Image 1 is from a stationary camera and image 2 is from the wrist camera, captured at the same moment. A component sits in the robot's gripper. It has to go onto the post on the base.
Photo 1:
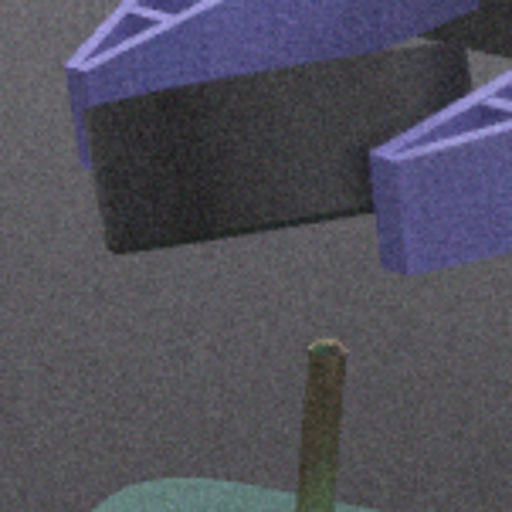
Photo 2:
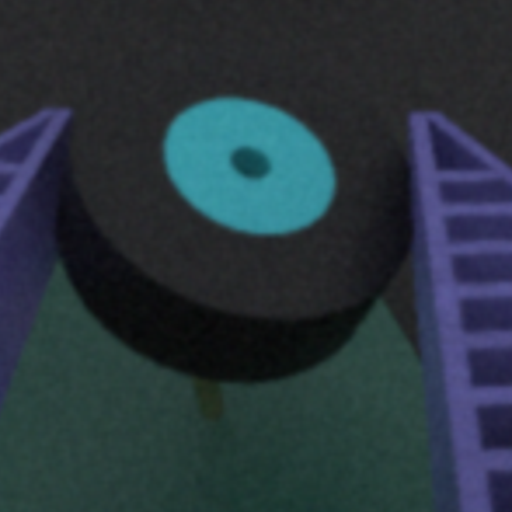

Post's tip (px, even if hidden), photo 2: [184, 294]
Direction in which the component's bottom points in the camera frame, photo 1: [0.17, 0.98, 0.05]
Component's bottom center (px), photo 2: [217, 241]
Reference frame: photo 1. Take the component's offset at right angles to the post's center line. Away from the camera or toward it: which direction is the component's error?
Away from the camera.
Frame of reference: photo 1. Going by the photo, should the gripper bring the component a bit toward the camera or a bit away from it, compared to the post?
A bit toward the camera, 3.6 mm.
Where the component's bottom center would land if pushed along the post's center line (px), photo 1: [288, 327]
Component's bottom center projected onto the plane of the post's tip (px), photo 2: [227, 294]
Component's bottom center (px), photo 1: [296, 222]
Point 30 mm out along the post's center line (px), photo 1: [353, 49]
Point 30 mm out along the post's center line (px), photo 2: [149, 130]
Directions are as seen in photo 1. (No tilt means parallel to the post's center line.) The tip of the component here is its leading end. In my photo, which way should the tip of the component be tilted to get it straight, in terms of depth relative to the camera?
Away from the camera
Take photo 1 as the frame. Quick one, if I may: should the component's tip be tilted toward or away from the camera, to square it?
Away
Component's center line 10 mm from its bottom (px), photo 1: [280, 125]
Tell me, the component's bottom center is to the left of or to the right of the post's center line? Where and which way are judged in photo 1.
Left
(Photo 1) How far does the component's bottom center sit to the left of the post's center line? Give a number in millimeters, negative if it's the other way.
+4.1
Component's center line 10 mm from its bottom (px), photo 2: [239, 190]
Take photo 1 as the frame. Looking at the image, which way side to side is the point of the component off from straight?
Right
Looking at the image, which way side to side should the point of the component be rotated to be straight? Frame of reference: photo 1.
Left
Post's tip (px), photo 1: [328, 341]
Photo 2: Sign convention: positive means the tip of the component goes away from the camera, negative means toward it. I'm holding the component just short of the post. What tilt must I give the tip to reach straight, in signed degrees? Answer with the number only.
-5.4
